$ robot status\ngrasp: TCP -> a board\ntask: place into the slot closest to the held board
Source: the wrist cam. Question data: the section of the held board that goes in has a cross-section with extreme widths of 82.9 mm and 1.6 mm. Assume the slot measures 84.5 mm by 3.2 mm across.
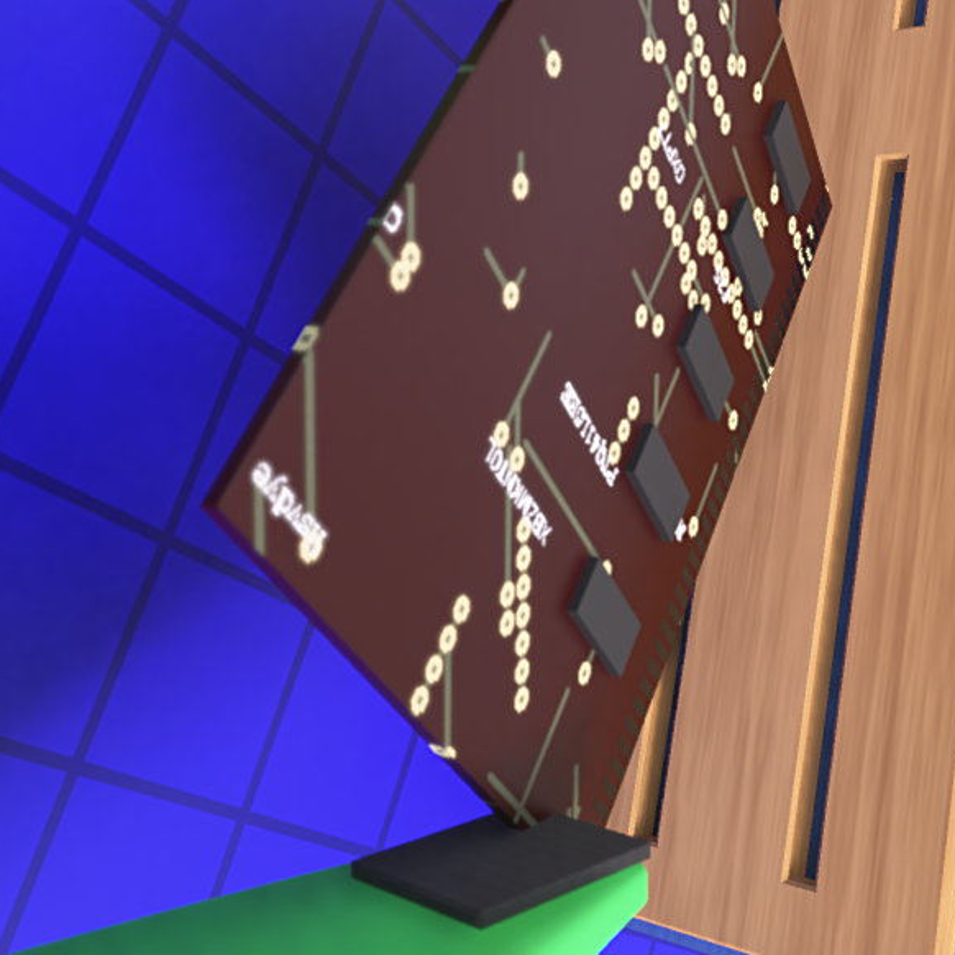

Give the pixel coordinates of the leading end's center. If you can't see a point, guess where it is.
[718, 499]
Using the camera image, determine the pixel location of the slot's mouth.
[847, 502]
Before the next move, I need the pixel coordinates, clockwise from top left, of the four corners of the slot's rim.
[879, 161], [904, 159], [812, 882], [786, 875]
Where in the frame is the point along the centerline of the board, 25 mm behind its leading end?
[647, 346]
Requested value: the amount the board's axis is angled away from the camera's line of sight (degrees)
37
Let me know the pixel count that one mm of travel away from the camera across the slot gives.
8.0
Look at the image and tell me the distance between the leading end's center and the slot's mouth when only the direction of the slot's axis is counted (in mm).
24
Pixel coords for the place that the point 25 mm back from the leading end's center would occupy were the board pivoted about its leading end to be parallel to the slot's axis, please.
[582, 451]
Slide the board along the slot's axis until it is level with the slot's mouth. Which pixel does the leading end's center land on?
[818, 534]
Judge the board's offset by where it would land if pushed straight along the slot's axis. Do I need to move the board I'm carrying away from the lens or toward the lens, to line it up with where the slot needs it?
I need to move it toward the lens.
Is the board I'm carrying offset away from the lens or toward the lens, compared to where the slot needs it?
It's offset away from the lens.
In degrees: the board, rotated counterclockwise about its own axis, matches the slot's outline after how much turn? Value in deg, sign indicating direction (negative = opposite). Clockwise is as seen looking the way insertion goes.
0
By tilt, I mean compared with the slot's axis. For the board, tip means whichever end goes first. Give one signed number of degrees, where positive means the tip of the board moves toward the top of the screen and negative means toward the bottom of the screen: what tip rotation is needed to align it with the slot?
26
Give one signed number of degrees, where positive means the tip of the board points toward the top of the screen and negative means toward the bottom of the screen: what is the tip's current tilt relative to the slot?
-26
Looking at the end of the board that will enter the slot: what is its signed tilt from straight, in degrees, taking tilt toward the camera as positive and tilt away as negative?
-2°
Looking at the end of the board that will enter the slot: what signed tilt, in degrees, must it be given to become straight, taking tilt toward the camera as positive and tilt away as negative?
2°
